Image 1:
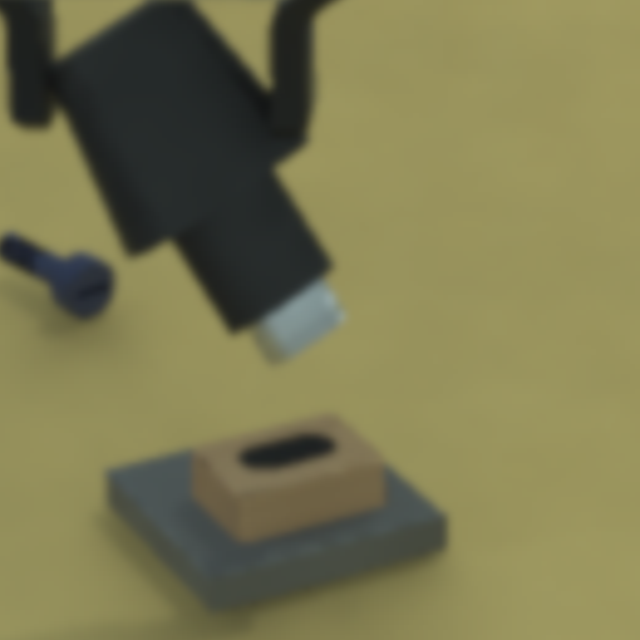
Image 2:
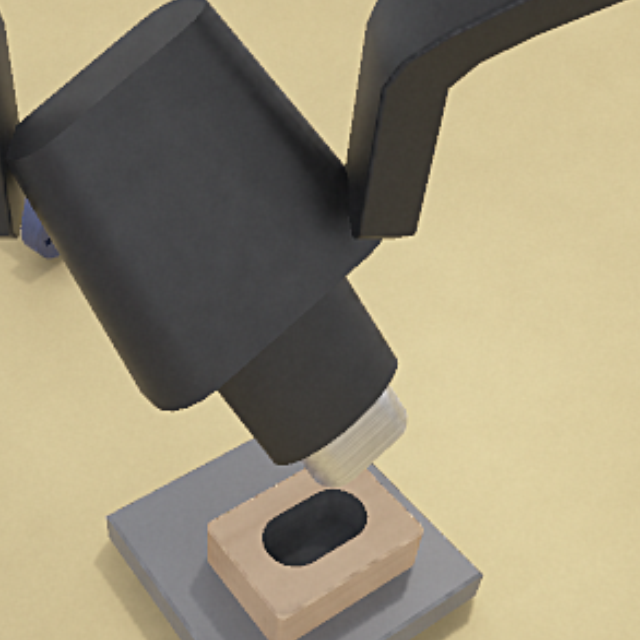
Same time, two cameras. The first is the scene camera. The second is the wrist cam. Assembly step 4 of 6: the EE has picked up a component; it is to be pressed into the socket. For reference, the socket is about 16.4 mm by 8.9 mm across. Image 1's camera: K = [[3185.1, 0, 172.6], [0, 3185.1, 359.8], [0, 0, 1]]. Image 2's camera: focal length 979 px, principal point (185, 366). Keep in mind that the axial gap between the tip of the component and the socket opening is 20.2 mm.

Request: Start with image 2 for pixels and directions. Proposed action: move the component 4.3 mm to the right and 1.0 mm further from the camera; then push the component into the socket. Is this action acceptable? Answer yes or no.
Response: No. That move goes the wrong way. Tilt the component's back end 32° to the right, pivoting on its leading end. Turn it 3° anticlockwise, as seen from its back end. Shift the component 4.3 mm to the left and 1.0 mm further from the camera. Then push it straight in.
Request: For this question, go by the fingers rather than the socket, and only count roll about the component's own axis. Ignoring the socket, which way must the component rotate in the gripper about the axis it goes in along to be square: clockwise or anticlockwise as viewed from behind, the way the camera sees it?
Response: clockwise
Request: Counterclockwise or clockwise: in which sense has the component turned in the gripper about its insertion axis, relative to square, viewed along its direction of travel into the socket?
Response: Counterclockwise
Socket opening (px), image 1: (287, 451)
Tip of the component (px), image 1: (308, 340)
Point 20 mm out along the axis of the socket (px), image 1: (283, 336)
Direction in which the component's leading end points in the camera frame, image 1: [0.53, 0.83, 0.19]
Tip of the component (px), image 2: (361, 447)
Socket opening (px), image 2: (315, 526)
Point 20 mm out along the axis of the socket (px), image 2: (327, 436)
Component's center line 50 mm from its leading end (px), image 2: (138, 129)
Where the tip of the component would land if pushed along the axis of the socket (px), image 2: (344, 538)
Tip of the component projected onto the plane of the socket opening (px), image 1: (311, 458)
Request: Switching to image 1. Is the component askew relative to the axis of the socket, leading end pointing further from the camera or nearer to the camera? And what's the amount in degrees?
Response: Nearer, 12°
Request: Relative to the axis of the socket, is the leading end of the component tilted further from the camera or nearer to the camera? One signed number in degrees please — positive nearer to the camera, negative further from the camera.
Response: 12
